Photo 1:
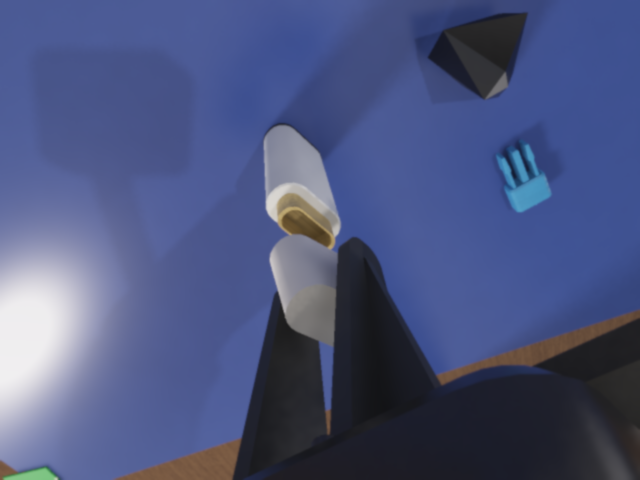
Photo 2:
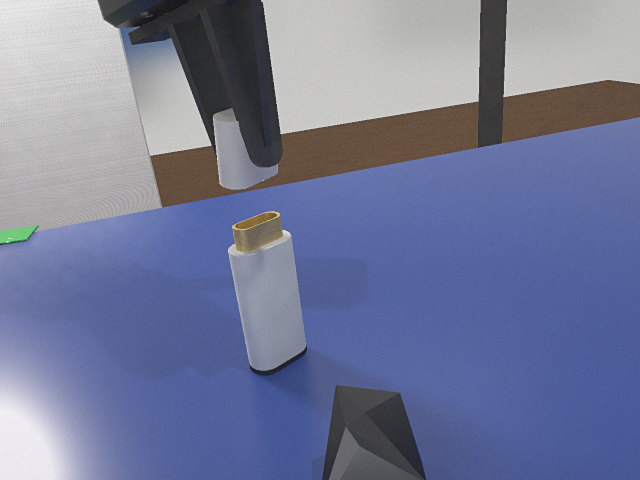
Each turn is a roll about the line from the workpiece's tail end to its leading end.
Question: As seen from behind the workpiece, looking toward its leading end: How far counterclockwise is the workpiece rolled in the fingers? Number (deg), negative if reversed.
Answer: 9
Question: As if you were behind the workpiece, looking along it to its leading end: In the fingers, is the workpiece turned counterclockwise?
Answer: Yes
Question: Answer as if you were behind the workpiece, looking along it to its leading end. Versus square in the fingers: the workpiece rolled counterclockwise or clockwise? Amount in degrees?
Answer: Counterclockwise, 9°
